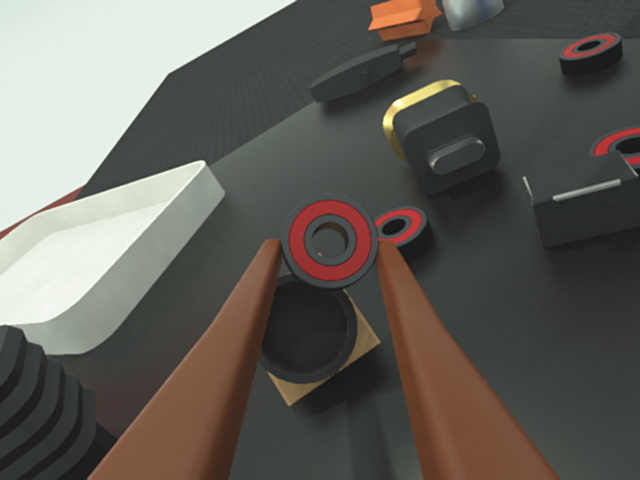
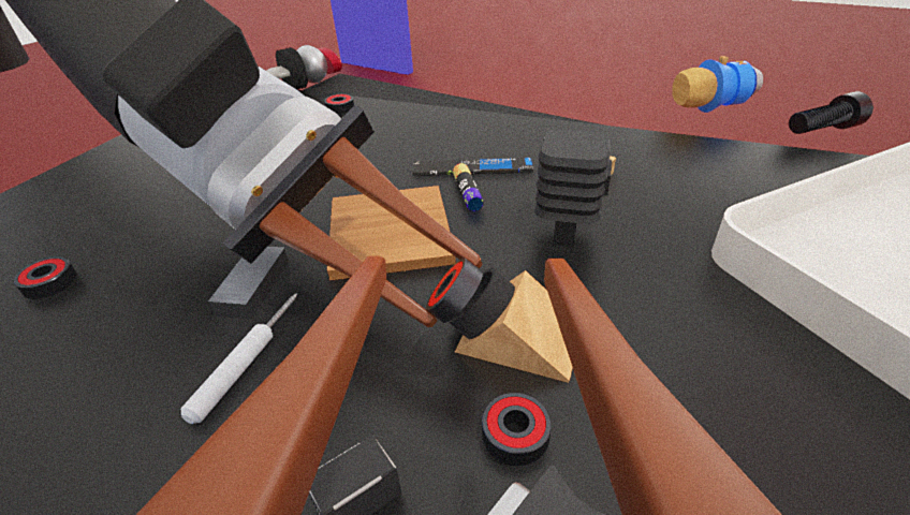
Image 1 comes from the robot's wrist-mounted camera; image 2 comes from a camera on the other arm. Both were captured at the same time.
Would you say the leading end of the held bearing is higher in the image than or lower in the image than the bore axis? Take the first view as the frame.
Higher
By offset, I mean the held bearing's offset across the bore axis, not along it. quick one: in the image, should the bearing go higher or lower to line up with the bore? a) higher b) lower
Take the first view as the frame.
b
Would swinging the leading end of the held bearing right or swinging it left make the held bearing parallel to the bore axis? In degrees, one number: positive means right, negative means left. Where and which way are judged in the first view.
4.4
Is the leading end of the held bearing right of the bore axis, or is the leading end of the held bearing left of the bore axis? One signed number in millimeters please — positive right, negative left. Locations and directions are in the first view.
7
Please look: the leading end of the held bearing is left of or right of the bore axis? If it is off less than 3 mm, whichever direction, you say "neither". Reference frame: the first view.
Right
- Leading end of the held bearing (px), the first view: (327, 245)
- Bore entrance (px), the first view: (302, 326)
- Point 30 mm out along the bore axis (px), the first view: (294, 325)
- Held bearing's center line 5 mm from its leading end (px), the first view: (329, 242)
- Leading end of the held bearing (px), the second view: (462, 296)
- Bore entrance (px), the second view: (470, 294)
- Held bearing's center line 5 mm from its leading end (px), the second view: (452, 288)
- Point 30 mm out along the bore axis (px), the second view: (419, 249)
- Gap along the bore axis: 8 mm
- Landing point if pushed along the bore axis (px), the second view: (476, 308)
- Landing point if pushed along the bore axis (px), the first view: (327, 250)
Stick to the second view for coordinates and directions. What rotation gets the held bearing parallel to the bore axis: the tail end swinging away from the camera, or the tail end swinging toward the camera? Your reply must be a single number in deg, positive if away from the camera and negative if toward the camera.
0.8
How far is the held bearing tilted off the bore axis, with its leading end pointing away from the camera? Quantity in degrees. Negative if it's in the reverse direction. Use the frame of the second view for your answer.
0.8
